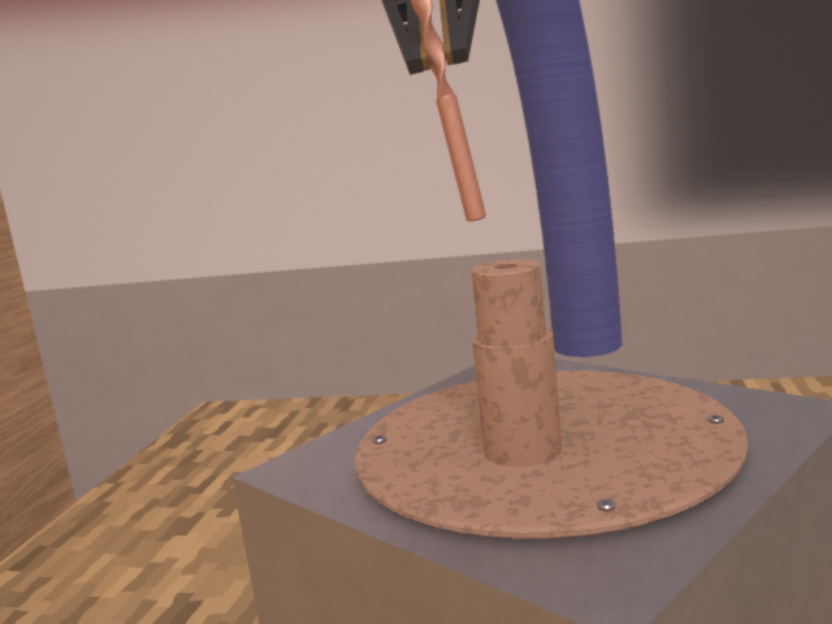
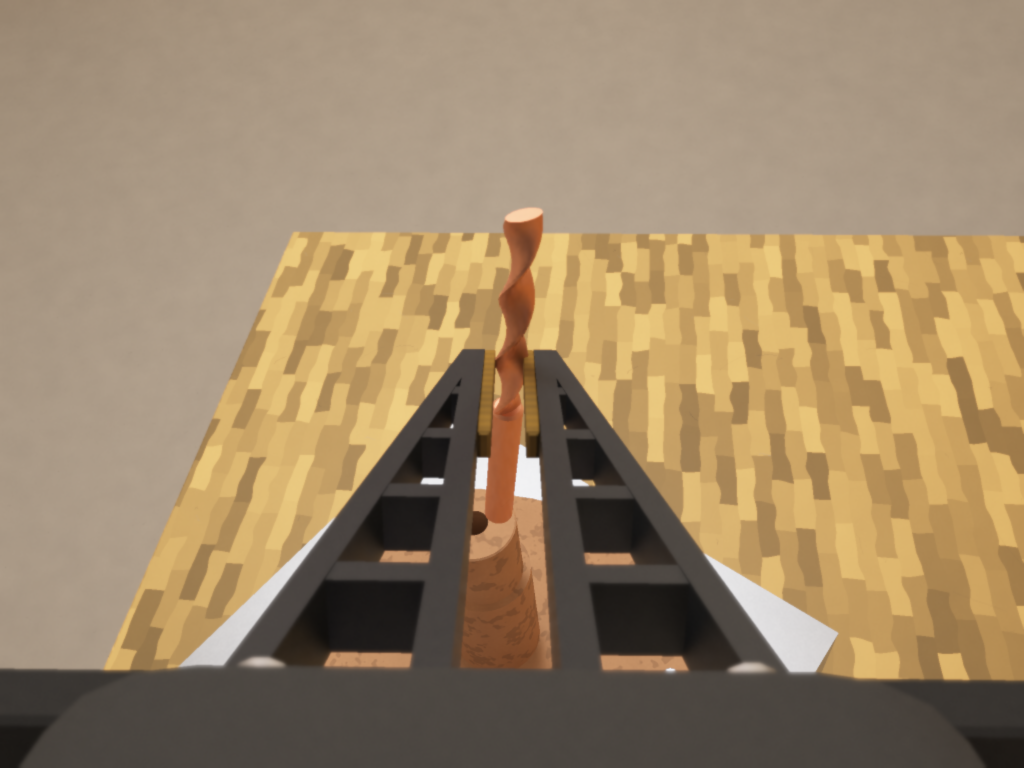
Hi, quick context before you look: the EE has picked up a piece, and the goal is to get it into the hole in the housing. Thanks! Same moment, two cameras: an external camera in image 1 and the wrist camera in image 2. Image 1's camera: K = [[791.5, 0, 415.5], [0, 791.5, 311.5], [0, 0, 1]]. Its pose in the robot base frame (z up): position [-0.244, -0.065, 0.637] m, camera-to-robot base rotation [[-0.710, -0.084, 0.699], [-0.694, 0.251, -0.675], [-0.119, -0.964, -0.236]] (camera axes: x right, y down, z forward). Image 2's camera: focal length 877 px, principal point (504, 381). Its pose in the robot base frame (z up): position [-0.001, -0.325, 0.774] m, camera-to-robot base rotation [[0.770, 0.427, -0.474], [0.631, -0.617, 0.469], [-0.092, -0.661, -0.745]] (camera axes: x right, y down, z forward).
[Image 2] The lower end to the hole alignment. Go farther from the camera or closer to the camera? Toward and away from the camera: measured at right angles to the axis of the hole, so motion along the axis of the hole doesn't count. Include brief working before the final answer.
Image 2: lower end at (498, 513), hole at (474, 522)
Image 1: lower end at (476, 219), hole at (505, 266)
Let g be the gap along the axis, d the offset away from image 2's camera, and s the offset to the right in image 2
s ≈ 6.1 mm
In image 2 it looks 0.9 mm out along the axis: 0.55 g + 0.84 d - 0.02 s = 0.9
In image 1 it looks 15.3 mm out along the axis: 0.98 g - 0.19 d - 0.04 s = 15.3
Solving: g = 14.3 mm, d = -8.1 mm
Final answer: Farther
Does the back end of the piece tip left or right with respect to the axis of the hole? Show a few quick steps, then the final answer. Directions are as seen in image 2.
Lower end at (498, 513)
50 mm back along its center line: (511, 366)
If it were straight, that would be at (472, 365)
The difference has a component of 37.8 px right
At about 5.39 px/mm, that's 37.8 / 5.39 = 7.0 mm
Its back end leans asin(7.0 / 50) = 8° that way, so its lower end points left
Final answer: Right
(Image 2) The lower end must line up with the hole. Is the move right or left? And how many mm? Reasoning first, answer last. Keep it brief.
Lower end at (498, 513), hole at (474, 522)
Gap along the axis ≈ 14.2 mm
Pushed straight in, it lands at (504, 545)
Its miss has a component of 25.2 px right
Scale that way ≈ 4.12 px/mm
Offset = 25.2 / 4.12 = 6.1 mm
Final answer: Left, 6.1 mm
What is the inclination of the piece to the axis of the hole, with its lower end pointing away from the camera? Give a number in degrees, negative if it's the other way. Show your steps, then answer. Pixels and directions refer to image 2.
Lower end at (498, 513)
50 mm back along its center line: (511, 366)
If it were straight, that would be at (472, 365)
The difference has a component of 6.4 px closer to the camera
At about 3.96 px/mm, that's 6.4 / 3.96 = 1.6 mm
Its back end leans asin(1.6 / 50) = 2° that way, so its lower end points farther from the camera
Final answer: 2
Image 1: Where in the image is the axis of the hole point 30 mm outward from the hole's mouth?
(496, 166)
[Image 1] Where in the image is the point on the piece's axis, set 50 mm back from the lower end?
(435, 56)
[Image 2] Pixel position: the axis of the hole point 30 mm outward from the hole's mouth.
(457, 449)
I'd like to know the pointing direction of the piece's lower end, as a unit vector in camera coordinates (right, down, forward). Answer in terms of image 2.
[-0.05, 0.66, 0.75]
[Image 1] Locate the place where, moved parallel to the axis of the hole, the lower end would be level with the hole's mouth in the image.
(481, 264)
